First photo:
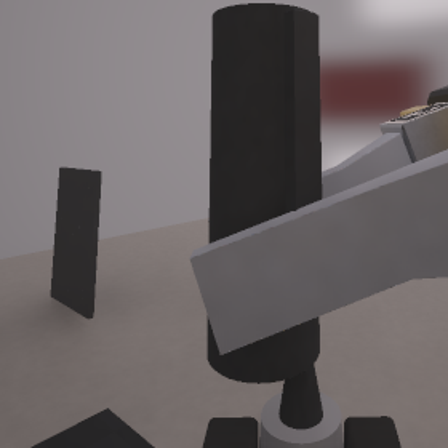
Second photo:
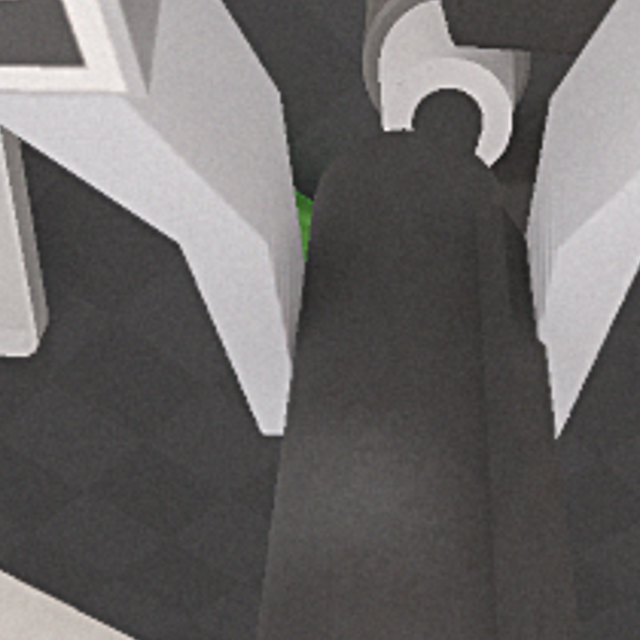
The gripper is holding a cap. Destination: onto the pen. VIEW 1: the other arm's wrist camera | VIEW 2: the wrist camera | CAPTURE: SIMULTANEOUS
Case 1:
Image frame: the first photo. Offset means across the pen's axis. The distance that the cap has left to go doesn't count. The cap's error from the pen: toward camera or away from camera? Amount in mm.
Away from camera, 3 mm.
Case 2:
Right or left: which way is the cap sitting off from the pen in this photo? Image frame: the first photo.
left
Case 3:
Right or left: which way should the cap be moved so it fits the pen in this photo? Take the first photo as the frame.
right
